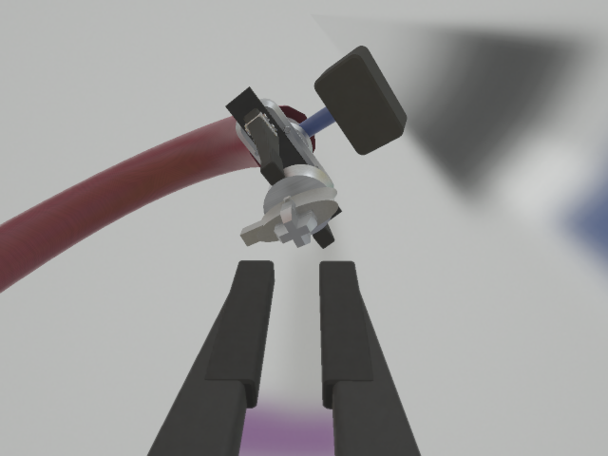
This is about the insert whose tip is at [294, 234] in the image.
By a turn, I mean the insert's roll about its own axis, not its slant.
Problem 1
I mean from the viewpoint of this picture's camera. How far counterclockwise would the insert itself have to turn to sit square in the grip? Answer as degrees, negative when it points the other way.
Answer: 10

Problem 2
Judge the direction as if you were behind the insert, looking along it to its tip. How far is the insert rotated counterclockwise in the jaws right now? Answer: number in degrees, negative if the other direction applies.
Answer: 10

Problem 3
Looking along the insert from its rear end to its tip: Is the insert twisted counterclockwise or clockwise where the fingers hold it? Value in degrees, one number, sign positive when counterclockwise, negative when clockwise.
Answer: 10

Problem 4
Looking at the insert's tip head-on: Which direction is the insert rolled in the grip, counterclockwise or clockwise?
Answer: clockwise
